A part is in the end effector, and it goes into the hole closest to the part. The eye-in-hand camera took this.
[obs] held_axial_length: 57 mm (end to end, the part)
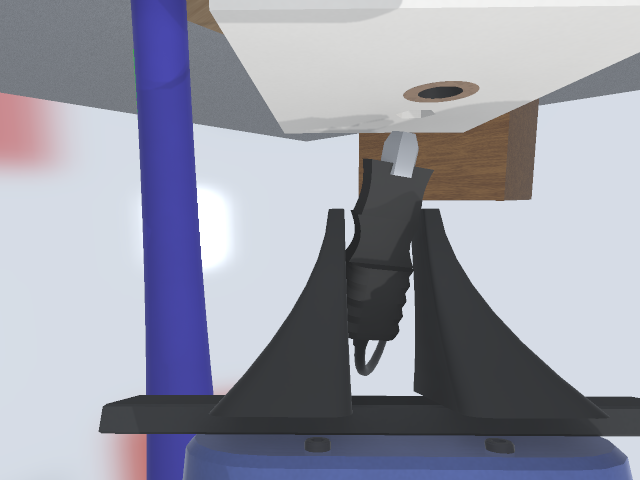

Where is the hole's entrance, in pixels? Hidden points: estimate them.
(415, 114)
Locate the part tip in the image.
(404, 133)
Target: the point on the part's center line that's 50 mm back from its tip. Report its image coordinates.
(367, 307)
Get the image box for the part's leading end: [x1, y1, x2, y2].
[392, 130, 416, 135]
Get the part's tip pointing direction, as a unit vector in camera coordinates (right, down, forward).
[0.16, -0.96, -0.23]
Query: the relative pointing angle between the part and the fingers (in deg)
31 degrees
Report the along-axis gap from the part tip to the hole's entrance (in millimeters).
4.7 mm
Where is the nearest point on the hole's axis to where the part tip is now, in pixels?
(415, 132)
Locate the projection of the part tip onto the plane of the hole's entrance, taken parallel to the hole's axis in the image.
(404, 114)
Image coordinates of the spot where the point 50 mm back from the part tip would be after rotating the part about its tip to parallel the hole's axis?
(399, 316)
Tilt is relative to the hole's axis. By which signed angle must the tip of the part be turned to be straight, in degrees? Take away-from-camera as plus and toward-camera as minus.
+3°
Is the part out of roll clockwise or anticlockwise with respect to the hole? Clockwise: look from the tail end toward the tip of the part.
Clockwise
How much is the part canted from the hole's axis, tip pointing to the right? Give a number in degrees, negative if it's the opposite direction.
11
